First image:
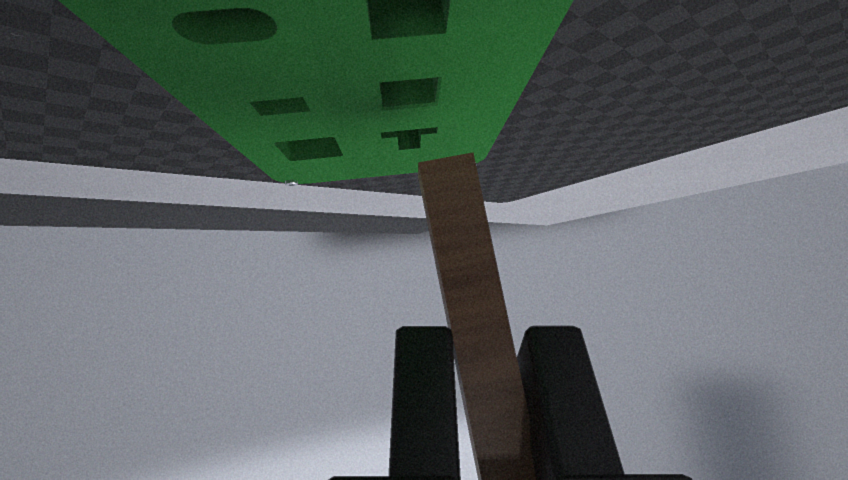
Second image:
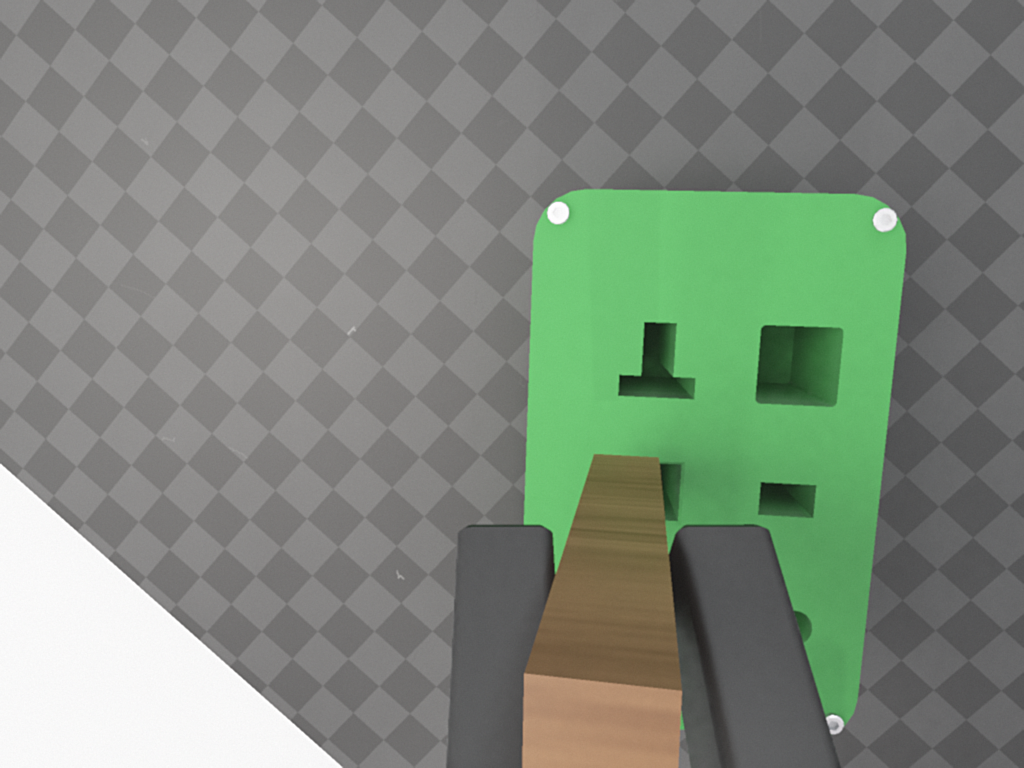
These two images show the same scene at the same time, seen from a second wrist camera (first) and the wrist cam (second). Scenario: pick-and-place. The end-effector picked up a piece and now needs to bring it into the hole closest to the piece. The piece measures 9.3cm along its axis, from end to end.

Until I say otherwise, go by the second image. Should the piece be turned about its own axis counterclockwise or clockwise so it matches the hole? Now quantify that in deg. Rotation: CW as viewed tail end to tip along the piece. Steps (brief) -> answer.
Across its tip, its midline runs from x=593, y=484 to x=657, y=488
Matched to the hole, that would run from x=593, y=484 to x=657, y=489
So it's rolled about 1° counterclockwise
Answer: clockwise, 1°
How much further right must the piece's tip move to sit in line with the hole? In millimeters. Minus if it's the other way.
5.2
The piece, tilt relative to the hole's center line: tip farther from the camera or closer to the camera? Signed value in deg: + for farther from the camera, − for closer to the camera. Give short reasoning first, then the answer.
Tip at x=625, y=486
50 mm back along its center line: x=616, y=573
If it were straight, that would be at x=643, y=582
The difference has a component of 14.1 px closer to the camera
At about 6.51 px/mm, that's 14.1 / 6.51 = 2.2 mm
Its tail end leans asin(2.2 / 50) = 3° that way, so its tip points farther from the camera
Answer: 3
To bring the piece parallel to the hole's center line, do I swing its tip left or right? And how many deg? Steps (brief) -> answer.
Tip at x=625, y=486
50 mm back along its center line: x=616, y=573
If it were straight, that would be at x=643, y=582
The difference has a component of 23.6 px left
At about 6.81 px/mm, that's 23.6 / 6.81 = 3.5 mm
Its tail end leans asin(3.5 / 50) = 4° that way, so its tip points right
Answer: left, 4°
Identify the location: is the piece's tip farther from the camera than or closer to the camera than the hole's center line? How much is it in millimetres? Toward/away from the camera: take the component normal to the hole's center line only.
closer, 7.7 mm
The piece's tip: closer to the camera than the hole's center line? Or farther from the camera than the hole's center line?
closer
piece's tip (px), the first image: x=444, y=165
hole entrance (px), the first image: x=409, y=95
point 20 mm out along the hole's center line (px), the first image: x=418, y=172
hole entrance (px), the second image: x=650, y=492
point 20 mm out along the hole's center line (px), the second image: x=658, y=519
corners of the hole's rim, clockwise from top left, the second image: x=622, y=461, x=682, y=465, x=678, y=522, x=619, y=518
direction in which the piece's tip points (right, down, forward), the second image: [0.18, -0.12, 0.98]
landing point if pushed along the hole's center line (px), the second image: x=621, y=466
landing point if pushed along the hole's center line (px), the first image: x=436, y=102
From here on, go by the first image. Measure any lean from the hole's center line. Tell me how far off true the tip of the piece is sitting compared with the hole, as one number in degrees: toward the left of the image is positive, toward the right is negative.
4°
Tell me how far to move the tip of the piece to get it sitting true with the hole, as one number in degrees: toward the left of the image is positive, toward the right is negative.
-4°
